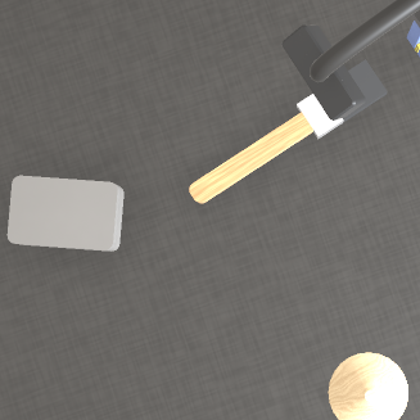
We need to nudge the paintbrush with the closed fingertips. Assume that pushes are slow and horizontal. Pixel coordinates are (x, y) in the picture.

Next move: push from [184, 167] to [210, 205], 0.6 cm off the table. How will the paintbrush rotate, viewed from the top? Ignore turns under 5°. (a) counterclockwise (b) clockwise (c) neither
a
